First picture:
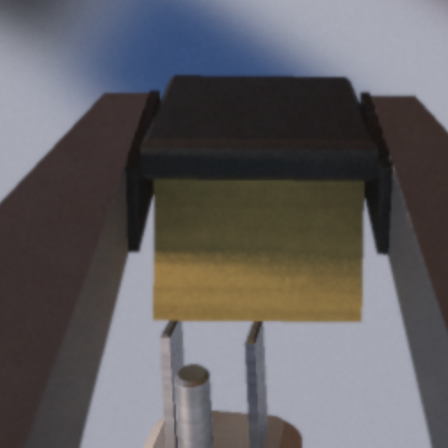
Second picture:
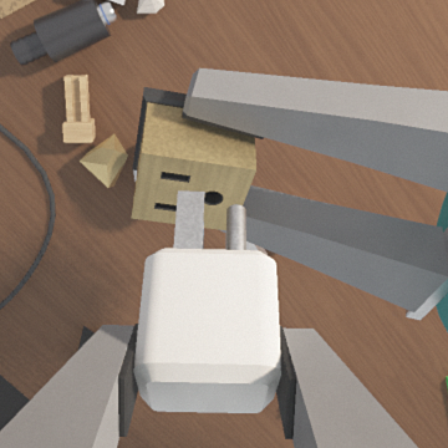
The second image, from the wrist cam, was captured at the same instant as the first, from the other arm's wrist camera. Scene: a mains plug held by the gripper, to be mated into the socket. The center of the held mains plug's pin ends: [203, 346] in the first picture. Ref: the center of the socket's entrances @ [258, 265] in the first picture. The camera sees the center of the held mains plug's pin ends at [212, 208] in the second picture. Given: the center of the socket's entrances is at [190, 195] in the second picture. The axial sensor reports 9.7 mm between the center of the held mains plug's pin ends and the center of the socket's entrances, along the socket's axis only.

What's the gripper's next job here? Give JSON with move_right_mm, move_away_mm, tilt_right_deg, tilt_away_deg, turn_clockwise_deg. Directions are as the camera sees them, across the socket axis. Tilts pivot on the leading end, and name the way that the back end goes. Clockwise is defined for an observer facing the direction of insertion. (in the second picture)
{"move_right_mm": -5.6, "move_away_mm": 6.8, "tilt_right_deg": 1, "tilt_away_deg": -3, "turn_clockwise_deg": 11}
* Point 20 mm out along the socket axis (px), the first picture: [256, 397]
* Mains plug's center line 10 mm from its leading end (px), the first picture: [206, 414]
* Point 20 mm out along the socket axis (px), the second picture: [188, 257]
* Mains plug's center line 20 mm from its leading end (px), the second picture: [210, 279]
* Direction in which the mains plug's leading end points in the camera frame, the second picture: [0.01, -0.80, 0.60]
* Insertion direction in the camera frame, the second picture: [-0.01, -0.77, 0.64]
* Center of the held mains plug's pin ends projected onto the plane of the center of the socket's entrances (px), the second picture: [212, 179]
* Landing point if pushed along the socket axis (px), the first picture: [203, 280]
